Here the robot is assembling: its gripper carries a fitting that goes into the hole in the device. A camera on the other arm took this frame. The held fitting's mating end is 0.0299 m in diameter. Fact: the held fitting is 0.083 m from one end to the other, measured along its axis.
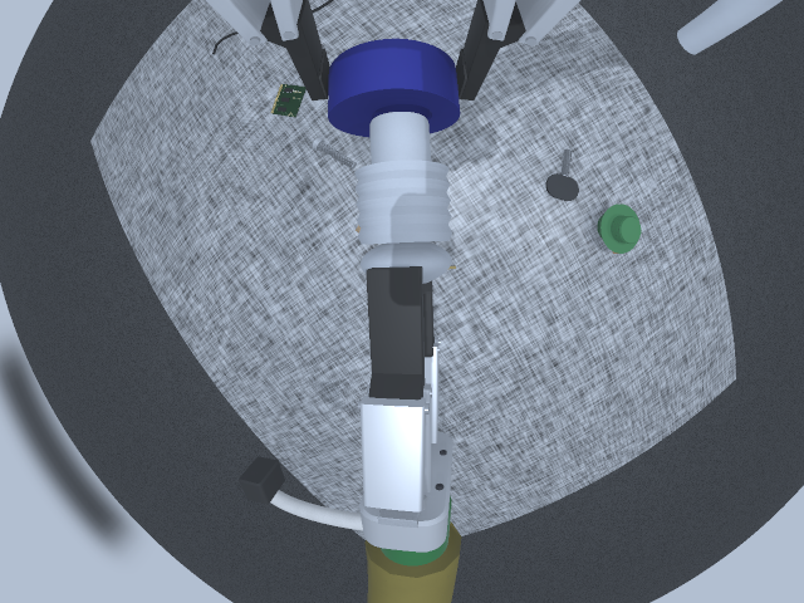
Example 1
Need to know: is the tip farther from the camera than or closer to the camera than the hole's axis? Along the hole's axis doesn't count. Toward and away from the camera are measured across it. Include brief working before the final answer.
Tip at (398, 122), hole at (402, 116)
Gap along the axis ≈ 6.6 mm
Pushed straight in, it lands at (398, 110)
Its miss has a component of 5.5 px closer to the camera
Scale that way ≈ 0.72 px/mm
Offset = 5.5 / 0.72 = 7.6 mm
Answer: Closer
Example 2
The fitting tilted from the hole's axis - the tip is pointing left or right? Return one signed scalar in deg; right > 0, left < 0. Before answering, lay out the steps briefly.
Tip at (398, 122)
50 mm back along its center line: (404, 216)
If it were straight, that would be at (402, 216)
The difference has a component of 1.6 px right
At about 2.03 px/mm, that's 1.6 / 2.03 = 0.8 mm
Its back end leans asin(0.8 / 50) = 1° that way, so its tip points left
Answer: -1
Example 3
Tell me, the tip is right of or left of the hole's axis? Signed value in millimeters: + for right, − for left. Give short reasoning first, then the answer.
Tip at (398, 122), hole at (402, 116)
Gap along the axis ≈ 6.6 mm
Pushed straight in, it lands at (398, 110)
Its miss has a component of 3.3 px left
Scale that way ≈ 1.91 px/mm
Offset = 3.3 / 1.91 = 1.7 mm
Answer: -1.7
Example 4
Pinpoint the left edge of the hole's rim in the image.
(373, 117)
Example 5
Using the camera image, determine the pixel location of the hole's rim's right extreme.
(430, 115)
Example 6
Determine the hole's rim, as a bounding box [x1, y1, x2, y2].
[373, 104, 430, 125]
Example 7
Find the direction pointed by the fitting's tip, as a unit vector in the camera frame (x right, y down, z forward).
[-0.05, -0.98, -0.18]
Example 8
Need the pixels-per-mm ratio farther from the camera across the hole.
0.7
